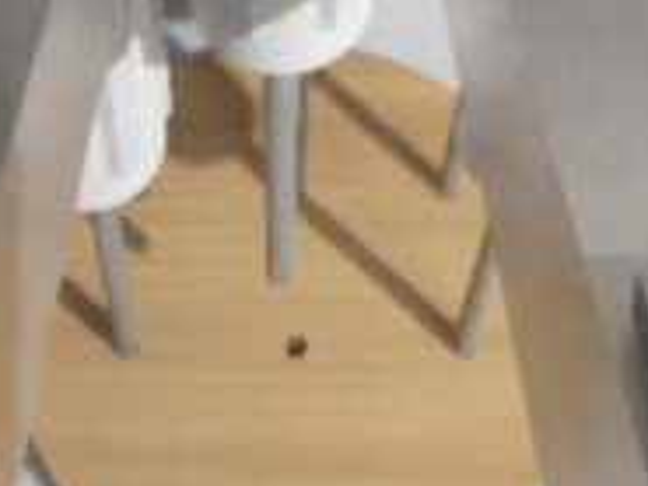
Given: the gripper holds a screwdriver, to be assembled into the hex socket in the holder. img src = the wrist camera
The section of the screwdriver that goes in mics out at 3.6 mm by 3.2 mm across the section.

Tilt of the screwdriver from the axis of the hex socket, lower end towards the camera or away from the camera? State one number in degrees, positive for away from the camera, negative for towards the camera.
+1
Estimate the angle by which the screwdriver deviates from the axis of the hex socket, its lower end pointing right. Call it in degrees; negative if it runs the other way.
+1
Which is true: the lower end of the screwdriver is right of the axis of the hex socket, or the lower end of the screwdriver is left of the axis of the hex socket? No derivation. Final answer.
left
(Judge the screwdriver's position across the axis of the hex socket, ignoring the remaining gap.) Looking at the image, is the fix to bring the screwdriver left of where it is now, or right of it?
The fix is to bring it right.
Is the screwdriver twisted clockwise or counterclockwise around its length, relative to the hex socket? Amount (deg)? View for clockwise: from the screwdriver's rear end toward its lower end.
Unclear from this view: probably between 28° clockwise and 7° counterclockwise. A closer look or another angle would help.
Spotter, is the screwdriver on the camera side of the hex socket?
Yes
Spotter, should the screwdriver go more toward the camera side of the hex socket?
No
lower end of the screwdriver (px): (280, 274)
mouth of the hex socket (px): (295, 346)
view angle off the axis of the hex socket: 20°
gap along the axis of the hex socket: 34.4 mm
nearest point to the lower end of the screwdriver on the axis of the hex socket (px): (301, 253)
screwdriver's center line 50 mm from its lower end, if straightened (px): (288, 87)
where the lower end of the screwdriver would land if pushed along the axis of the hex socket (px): (276, 365)
